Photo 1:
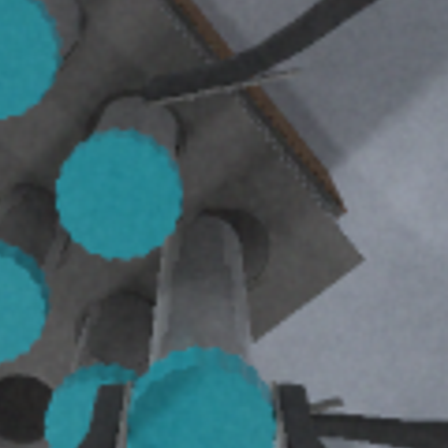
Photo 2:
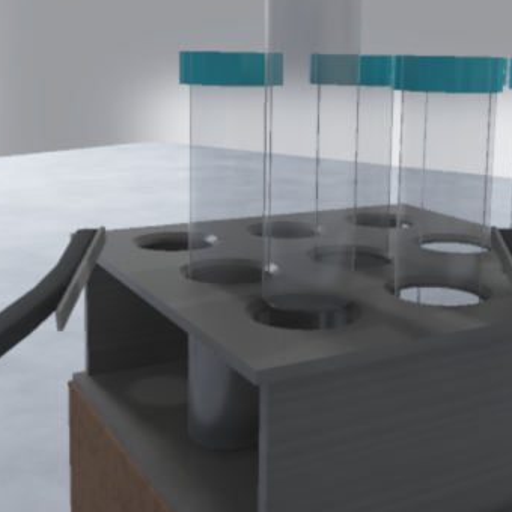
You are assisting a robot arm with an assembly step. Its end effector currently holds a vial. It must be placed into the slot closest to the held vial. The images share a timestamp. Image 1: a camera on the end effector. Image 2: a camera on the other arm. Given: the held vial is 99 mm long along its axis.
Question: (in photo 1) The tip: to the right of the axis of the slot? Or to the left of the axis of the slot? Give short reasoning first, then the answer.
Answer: Tip at [201, 251], slot at [229, 250]
Gap along the axis ≈ 0.2 mm
Pushed straight in, it lands at [201, 251]
Its miss has a component of 27.4 px left
Scale that way ≈ 3.87 px/mm
Offset = 27.4 / 3.87 = 7.1 mm
Answer: left

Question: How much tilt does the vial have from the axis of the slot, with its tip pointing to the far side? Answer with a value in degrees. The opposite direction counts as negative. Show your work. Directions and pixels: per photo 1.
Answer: Tip at [201, 251]
50 mm back along its center line: [201, 324]
If it were straight, that would be at [200, 324]
The difference has a component of 0.0 px to the far side
At about 4.35 px/mm, that's 0.0 / 4.35 = 0.0 mm
Its rear end leans asin(0.0 / 50) = 0° that way
Answer: 0
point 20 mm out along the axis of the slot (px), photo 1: [230, 276]
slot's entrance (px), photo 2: [303, 310]
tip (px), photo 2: [307, 300]
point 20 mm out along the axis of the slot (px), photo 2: [305, 218]
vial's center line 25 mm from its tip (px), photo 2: [309, 189]
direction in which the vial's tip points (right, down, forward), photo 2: [-0.02, 0.99, 0.14]
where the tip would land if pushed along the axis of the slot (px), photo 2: [307, 301]
